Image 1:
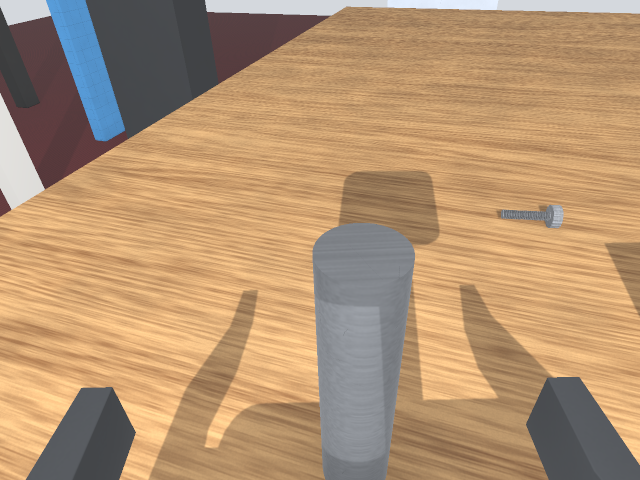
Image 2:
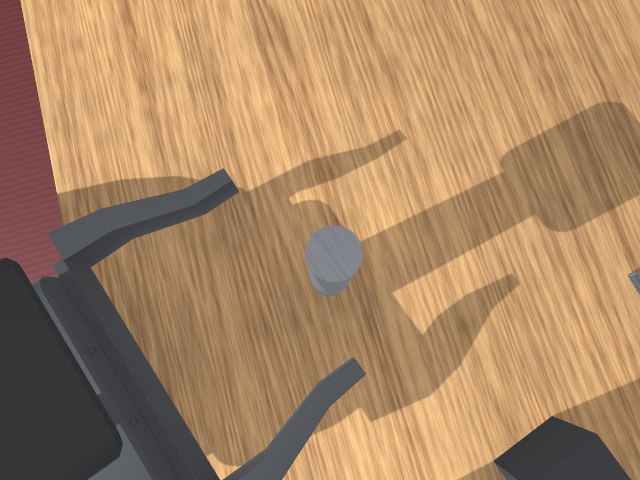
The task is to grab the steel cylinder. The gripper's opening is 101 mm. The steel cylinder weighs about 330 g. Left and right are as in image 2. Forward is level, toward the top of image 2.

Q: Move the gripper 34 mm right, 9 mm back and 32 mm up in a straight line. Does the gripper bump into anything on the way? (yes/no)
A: no
